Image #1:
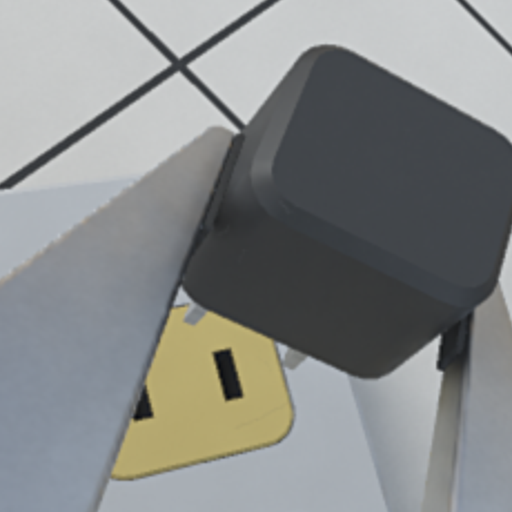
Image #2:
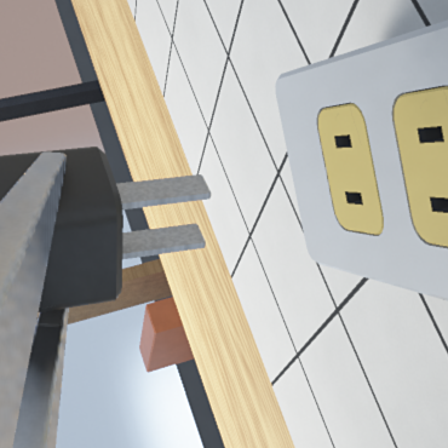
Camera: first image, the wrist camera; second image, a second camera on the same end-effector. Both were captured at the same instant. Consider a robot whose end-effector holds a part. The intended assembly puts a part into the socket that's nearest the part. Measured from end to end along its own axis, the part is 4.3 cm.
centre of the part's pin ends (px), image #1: [246, 324]
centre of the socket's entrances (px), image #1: [183, 383]
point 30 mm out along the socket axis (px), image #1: [234, 309]
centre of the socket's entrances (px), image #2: [348, 169]
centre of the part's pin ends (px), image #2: [204, 211]
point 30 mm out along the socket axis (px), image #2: [221, 201]
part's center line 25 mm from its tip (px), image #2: [80, 227]
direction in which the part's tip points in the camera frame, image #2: [0.95, -0.12, 0.28]
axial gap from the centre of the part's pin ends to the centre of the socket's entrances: 35 mm
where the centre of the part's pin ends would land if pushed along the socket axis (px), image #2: [357, 173]
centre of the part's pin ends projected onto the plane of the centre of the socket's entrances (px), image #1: [185, 410]

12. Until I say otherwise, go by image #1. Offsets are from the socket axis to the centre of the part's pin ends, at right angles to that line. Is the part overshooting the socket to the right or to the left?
right

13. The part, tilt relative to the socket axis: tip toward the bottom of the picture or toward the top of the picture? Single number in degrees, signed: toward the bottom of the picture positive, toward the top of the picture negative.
+2.2

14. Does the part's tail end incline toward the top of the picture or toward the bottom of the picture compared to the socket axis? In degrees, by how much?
up, 2.2°

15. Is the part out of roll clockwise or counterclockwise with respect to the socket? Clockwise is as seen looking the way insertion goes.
clockwise

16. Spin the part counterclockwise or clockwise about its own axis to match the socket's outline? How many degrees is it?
counterclockwise, 35.2°

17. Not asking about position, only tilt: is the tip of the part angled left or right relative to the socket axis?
left

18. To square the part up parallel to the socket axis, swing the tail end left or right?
left

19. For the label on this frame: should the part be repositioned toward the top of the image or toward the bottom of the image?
Top
